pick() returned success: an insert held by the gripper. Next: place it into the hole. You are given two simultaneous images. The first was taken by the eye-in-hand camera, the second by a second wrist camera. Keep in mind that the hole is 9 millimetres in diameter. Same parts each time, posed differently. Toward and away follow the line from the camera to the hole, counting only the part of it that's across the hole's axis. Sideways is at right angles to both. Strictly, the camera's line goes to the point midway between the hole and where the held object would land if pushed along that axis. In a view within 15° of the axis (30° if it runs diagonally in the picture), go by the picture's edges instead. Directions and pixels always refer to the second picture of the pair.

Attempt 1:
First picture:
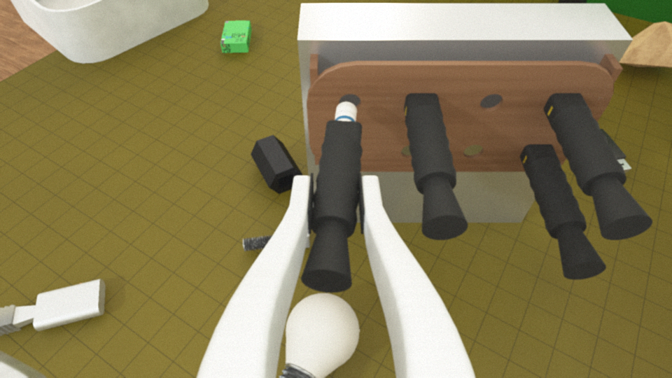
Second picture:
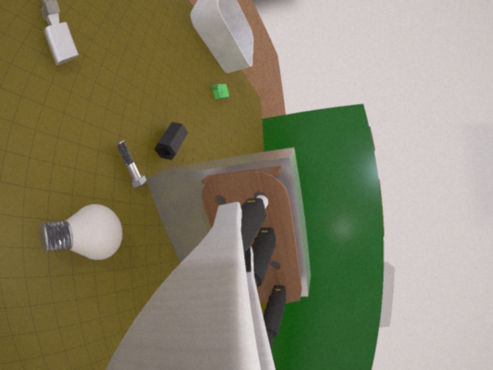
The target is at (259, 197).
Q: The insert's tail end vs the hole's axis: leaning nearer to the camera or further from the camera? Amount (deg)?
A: Nearer, 4 degrees

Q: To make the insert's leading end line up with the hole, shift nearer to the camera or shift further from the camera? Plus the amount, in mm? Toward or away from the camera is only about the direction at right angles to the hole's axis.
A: Further, 3.7 mm
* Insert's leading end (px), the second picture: (261, 201)

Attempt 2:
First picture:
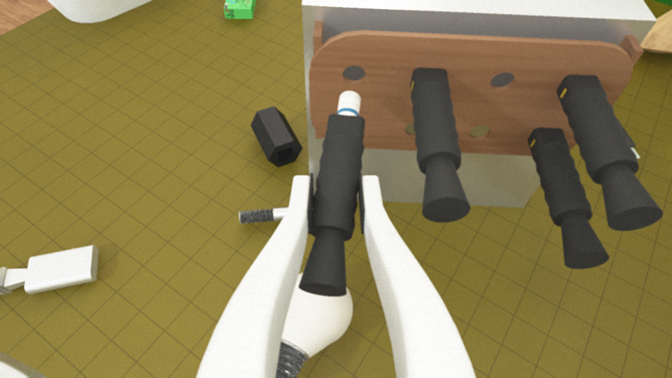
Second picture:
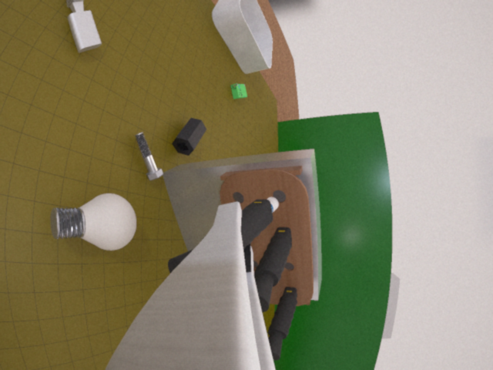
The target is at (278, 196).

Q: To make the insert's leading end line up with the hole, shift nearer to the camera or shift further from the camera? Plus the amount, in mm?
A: Further, 0.6 mm
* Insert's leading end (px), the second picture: (272, 203)

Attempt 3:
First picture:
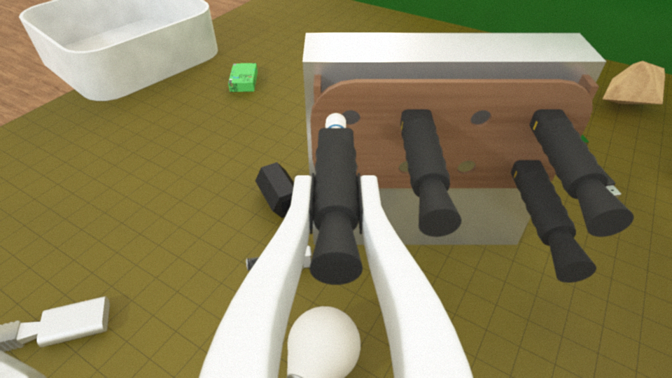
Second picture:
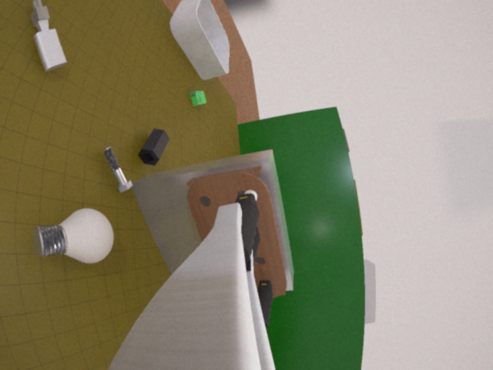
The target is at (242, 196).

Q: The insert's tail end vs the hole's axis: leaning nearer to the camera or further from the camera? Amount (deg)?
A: Nearer, 1 degree

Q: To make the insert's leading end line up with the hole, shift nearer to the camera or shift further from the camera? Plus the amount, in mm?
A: Further, 11.0 mm
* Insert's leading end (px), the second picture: (250, 195)

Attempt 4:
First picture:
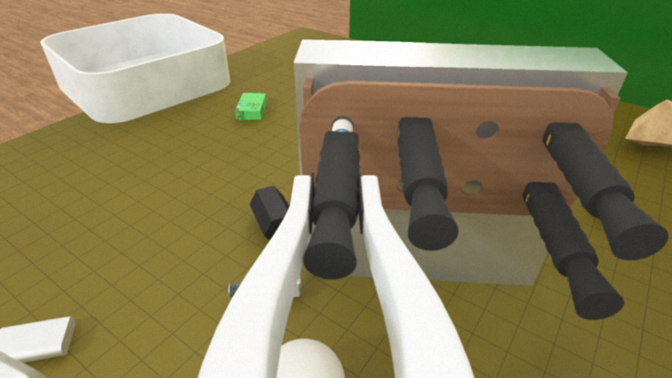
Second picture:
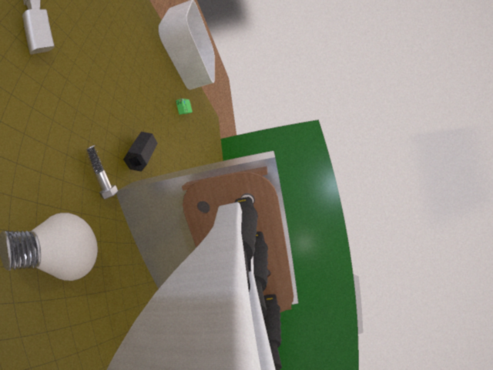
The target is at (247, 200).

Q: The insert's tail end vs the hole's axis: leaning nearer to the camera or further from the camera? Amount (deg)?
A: 0 degrees

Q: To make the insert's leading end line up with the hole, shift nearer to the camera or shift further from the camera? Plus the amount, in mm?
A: Nearer, 0.1 mm
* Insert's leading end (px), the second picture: (247, 200)

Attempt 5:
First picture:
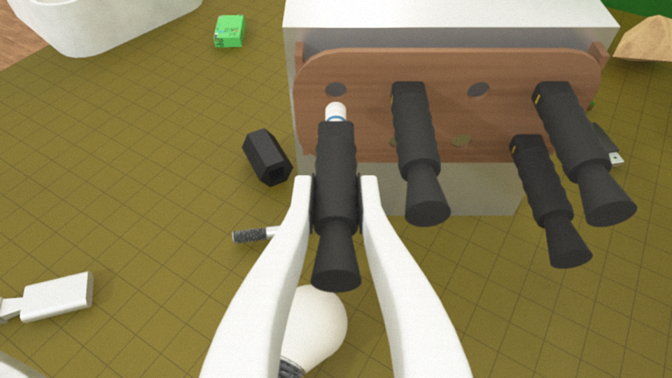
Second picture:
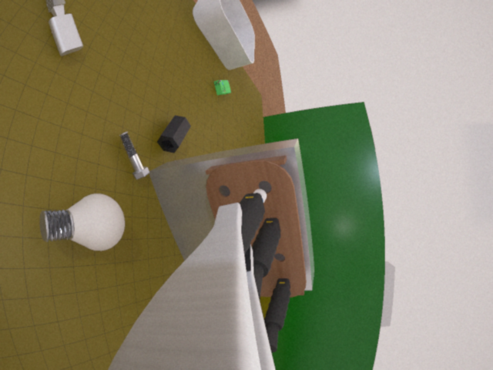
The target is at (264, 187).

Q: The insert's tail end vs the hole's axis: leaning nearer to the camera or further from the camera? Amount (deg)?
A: 0 degrees

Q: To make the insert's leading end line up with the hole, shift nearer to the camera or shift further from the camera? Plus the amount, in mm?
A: 0.0 mm
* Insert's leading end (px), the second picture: (260, 194)

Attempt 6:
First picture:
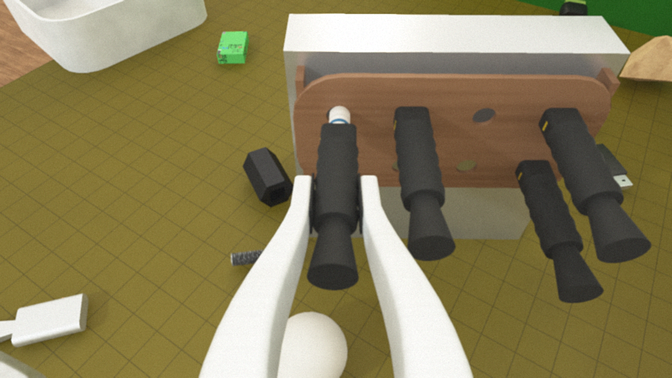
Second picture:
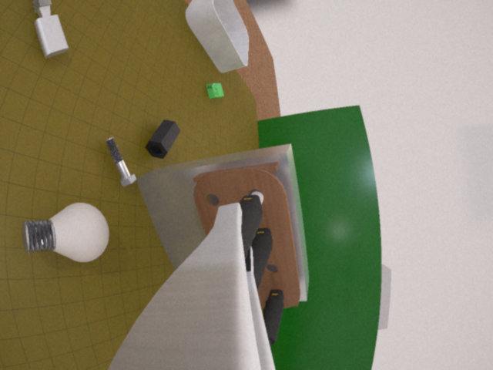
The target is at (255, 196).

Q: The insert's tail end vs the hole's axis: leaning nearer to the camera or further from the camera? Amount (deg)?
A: Nearer, 2 degrees
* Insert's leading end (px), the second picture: (257, 197)
